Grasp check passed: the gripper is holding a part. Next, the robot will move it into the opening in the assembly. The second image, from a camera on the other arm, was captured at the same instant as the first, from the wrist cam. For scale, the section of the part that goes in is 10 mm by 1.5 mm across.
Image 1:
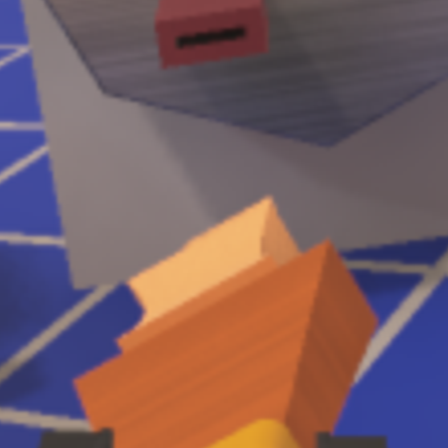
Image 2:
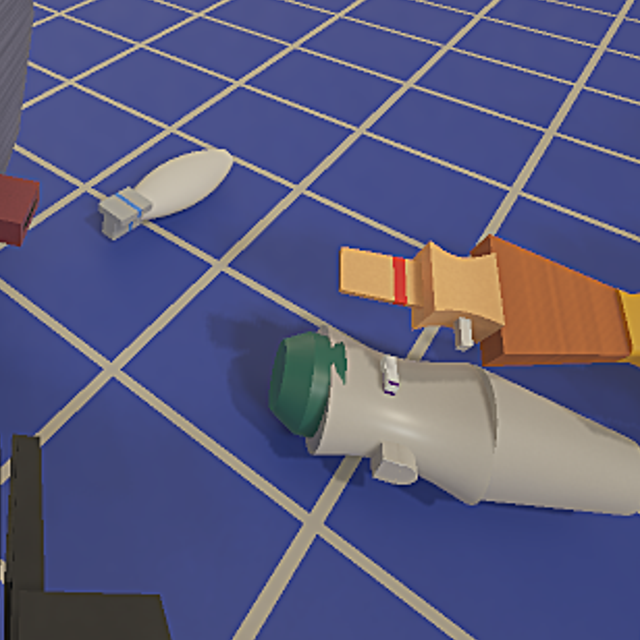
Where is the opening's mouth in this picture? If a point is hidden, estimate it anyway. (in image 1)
(210, 37)
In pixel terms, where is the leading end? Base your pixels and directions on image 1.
(231, 226)
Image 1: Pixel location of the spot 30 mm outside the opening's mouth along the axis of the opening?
(201, 105)
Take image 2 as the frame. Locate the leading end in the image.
(340, 269)
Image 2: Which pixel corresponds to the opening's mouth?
(30, 213)
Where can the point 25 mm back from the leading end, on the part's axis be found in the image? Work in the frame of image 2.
(474, 296)
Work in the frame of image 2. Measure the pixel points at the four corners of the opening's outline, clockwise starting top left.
(36, 197), (36, 202), (24, 231), (24, 225)
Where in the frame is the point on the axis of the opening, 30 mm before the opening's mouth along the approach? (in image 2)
(163, 241)
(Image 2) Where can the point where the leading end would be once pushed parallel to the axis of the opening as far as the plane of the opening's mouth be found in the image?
(35, 206)
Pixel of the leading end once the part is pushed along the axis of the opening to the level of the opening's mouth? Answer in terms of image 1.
(243, 42)
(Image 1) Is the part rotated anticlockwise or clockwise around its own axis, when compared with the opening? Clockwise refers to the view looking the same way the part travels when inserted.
Anticlockwise
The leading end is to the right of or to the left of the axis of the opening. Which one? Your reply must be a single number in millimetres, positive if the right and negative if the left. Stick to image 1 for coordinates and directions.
+4.7
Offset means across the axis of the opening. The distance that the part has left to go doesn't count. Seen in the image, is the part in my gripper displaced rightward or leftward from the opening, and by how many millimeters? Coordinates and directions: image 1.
Rightward, 4.7 mm
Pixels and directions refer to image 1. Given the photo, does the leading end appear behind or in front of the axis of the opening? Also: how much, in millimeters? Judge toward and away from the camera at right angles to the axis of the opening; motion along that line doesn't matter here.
0.2 mm behind
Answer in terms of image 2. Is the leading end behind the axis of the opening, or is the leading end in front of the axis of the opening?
Behind
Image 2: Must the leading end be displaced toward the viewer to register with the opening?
Yes
